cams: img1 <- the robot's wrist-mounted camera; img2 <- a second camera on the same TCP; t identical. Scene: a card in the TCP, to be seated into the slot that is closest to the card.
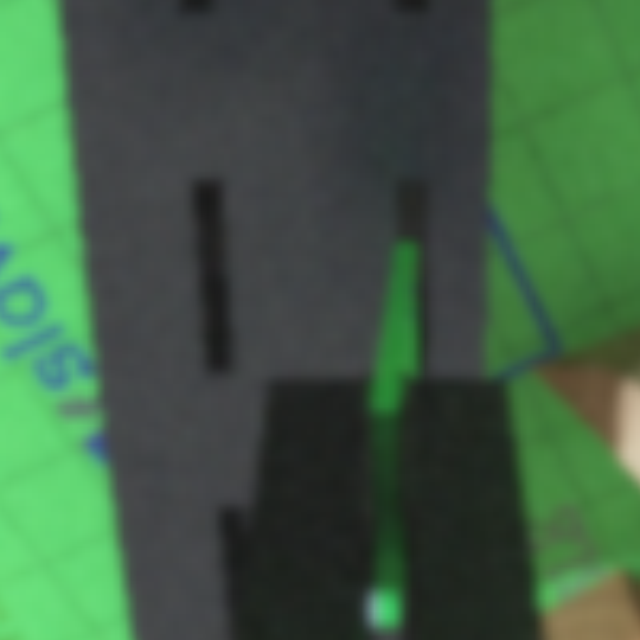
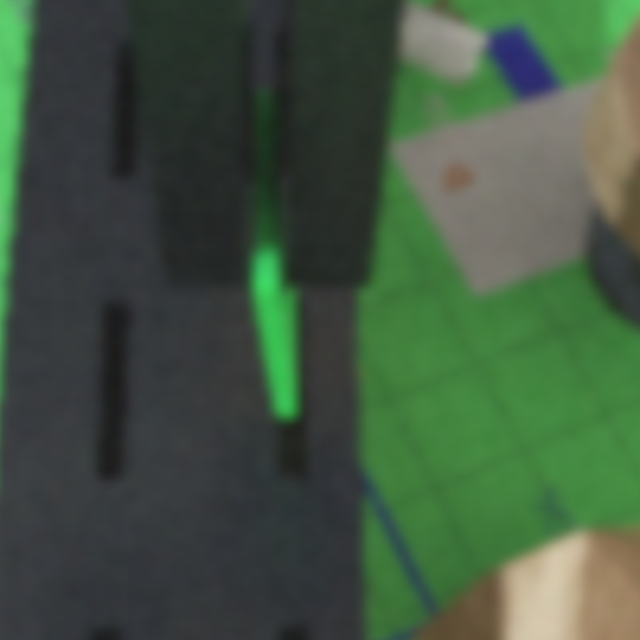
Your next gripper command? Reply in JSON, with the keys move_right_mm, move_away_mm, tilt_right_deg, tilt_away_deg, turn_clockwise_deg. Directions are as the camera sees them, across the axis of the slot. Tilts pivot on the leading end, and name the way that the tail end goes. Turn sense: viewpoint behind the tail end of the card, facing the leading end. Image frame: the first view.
{"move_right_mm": 0.4, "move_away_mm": 0.6, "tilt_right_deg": 2, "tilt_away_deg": 0, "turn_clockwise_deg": 0}
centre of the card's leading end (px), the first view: (407, 344)
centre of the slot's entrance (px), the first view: (412, 281)
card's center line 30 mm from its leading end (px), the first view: (387, 509)
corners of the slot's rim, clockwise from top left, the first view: (395, 180), (428, 180), (427, 375), (397, 375)
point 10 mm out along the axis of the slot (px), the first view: (411, 322)
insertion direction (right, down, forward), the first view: [0.03, -0.40, 0.92]
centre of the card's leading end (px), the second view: (285, 324)
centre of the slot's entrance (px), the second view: (291, 384)
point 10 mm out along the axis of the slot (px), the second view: (290, 350)
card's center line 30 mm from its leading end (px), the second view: (266, 193)
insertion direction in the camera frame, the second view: [0.04, 0.33, 0.94]
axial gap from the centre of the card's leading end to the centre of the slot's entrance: 16.1 mm
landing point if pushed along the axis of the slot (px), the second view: (288, 379)
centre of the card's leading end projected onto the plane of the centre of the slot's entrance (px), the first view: (409, 276)
